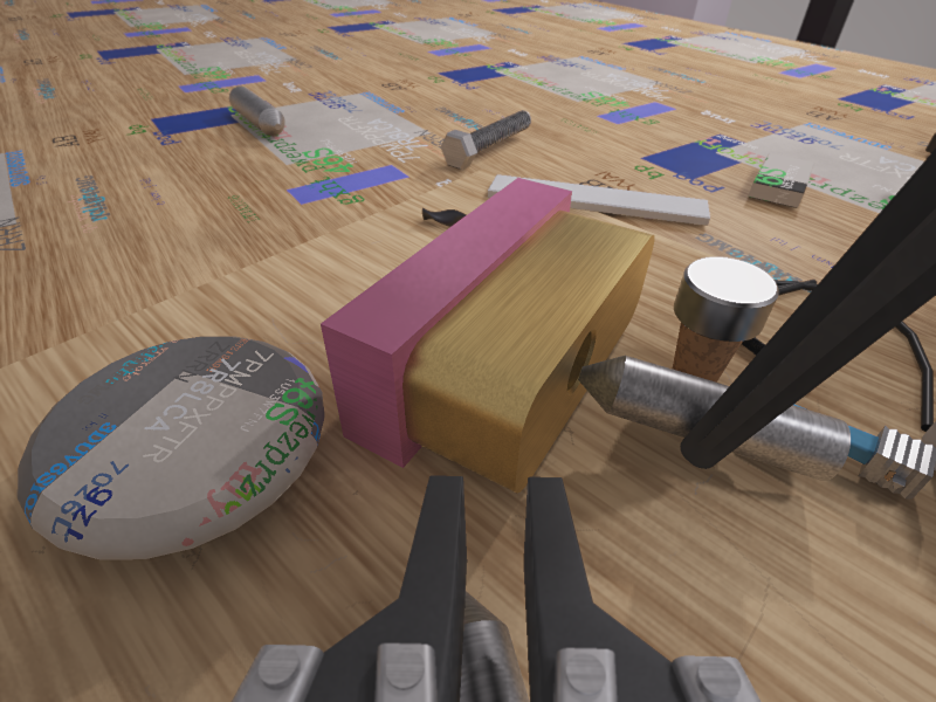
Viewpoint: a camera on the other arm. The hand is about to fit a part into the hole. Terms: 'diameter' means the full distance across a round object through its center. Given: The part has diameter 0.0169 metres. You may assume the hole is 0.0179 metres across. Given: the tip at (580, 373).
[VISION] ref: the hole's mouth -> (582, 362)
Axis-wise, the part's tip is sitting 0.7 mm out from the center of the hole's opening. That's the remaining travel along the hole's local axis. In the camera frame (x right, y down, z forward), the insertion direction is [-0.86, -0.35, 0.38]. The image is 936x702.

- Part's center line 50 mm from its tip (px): (762, 429)
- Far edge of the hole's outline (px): (587, 364)
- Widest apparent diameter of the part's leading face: 14 px
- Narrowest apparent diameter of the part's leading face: 1 px
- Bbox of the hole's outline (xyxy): [568, 332, 594, 392]
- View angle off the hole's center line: 79°
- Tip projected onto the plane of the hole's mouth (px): (577, 372)
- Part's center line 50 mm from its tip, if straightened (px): (770, 446)
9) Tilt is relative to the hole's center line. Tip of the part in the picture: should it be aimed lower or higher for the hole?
higher
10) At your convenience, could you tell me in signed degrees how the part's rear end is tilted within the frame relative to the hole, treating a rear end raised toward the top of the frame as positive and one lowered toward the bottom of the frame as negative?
+4°
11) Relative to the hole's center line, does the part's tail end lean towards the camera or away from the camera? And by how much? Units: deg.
Away, 15°
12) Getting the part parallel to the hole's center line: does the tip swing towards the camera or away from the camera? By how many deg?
Away, 15°
